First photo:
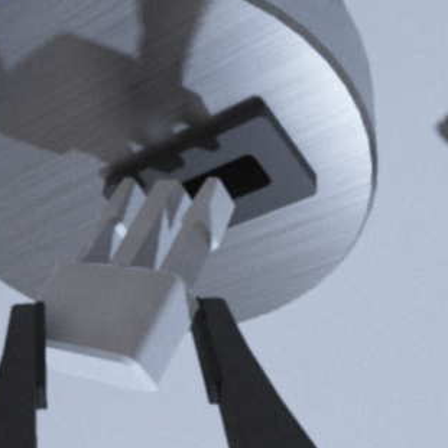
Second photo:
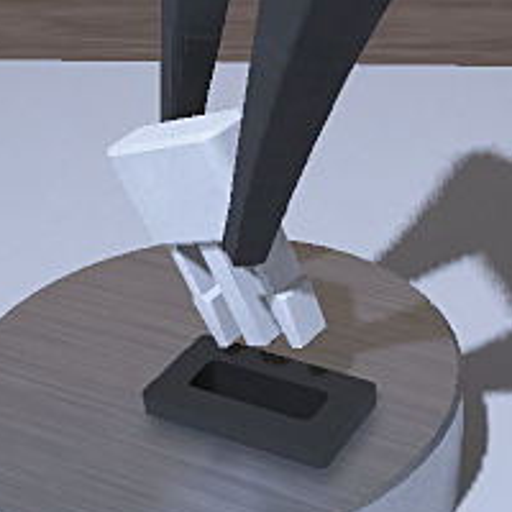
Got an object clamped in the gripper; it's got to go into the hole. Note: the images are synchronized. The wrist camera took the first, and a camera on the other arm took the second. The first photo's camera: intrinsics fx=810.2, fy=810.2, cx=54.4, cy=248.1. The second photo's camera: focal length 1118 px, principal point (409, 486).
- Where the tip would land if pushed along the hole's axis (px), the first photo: (181, 169)
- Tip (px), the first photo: (177, 191)
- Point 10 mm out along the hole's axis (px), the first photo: (200, 226)

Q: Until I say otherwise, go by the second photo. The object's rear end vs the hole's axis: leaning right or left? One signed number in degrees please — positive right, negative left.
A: -18

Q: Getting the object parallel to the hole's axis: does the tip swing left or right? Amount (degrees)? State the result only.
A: 18° left
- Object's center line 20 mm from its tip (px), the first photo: (130, 275)
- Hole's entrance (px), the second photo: (258, 389)
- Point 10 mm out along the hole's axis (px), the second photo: (253, 343)
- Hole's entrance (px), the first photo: (205, 192)

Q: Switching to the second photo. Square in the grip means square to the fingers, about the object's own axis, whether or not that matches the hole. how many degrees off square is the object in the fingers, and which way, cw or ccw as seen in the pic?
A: 36° ccw

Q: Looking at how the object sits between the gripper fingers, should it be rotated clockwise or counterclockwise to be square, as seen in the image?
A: Clockwise
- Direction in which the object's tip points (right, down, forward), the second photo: [0.35, 0.78, 0.52]
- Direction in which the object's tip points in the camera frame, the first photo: [0.48, -0.77, 0.41]
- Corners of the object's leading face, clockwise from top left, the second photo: (218, 347), (245, 324), (327, 324), (300, 348)

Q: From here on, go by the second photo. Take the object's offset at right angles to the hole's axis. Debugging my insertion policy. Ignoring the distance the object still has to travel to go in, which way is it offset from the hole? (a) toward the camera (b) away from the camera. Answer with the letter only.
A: b
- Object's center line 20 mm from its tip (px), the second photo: (223, 236)
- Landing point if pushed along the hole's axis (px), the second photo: (275, 366)
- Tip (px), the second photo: (271, 336)

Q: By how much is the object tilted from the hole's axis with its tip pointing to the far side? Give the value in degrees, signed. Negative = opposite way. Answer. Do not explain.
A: -13

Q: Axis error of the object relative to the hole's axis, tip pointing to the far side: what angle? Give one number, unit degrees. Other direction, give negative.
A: -13

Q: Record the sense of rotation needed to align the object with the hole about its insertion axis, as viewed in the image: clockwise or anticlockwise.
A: anticlockwise
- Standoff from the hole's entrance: 7 mm

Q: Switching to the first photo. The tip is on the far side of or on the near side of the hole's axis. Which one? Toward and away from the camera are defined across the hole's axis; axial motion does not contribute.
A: Near side
